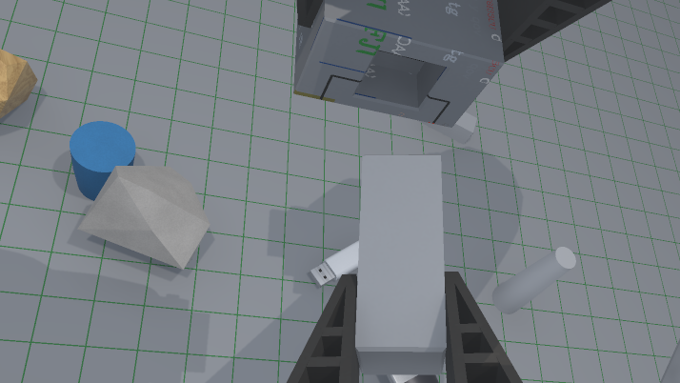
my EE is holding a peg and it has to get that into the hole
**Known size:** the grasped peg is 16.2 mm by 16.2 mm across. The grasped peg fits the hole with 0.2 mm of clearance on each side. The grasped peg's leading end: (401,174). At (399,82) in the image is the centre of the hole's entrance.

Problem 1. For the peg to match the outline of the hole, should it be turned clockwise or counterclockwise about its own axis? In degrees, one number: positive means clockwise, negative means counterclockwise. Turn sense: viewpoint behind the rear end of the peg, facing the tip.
22

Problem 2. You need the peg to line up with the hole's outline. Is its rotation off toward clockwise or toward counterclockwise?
It's off toward counterclockwise.

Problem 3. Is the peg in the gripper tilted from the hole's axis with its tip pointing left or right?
right

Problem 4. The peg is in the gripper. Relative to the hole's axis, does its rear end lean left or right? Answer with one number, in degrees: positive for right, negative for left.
-2

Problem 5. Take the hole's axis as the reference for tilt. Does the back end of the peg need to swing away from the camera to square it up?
Yes
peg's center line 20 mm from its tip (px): (401,257)
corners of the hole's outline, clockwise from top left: (378,52), (447,68), (418,109), (354,96)
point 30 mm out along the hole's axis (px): (403,196)
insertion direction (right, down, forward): [-0.02, -0.91, 0.42]
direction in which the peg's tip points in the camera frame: [0.01, -0.89, 0.46]
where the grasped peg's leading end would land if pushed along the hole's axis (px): (399,83)
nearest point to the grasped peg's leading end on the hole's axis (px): (402,174)
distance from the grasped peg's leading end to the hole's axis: 0.2 mm
